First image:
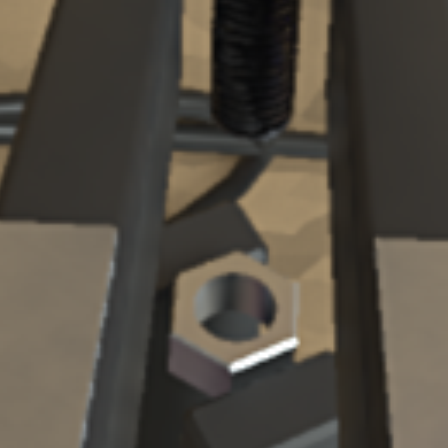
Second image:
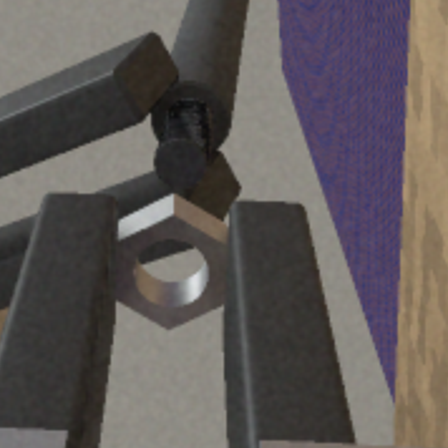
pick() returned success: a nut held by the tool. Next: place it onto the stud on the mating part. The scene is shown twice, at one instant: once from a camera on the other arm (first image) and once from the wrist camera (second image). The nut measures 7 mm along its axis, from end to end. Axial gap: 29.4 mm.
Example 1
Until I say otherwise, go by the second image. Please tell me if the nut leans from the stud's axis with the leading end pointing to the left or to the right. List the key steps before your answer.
Leading end at (172, 249)
10 mm back along its center line: (170, 285)
If it were straight, that would be at (164, 285)
The difference has a component of 6.1 px to the right
At about 8.86 px/mm, that's 6.1 / 8.86 = 0.7 mm
Its rear end leans asin(0.7 / 10) = 4° that way, so its leading end points to the left
Answer: left
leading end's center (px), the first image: (235, 306)
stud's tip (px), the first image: (251, 112)
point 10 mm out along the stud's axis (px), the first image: (248, 186)
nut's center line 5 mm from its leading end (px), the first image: (232, 335)
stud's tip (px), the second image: (180, 164)
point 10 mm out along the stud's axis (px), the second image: (174, 189)
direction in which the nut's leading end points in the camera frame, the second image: [0.03, -0.35, 0.93]
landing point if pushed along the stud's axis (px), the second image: (190, 165)
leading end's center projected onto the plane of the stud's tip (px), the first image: (243, 102)

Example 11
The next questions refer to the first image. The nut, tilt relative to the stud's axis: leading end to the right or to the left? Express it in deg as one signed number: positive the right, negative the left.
2

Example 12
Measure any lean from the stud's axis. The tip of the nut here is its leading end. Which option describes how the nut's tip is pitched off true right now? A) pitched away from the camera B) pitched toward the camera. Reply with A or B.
B
